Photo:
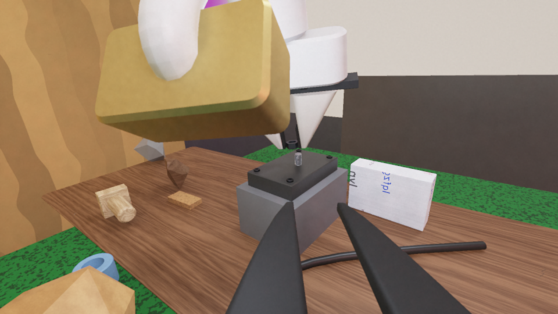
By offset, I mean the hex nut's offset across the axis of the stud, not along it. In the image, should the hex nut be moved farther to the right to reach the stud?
Yes
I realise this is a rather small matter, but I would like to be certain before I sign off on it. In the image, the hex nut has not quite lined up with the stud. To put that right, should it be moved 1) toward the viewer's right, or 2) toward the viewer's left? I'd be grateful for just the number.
1
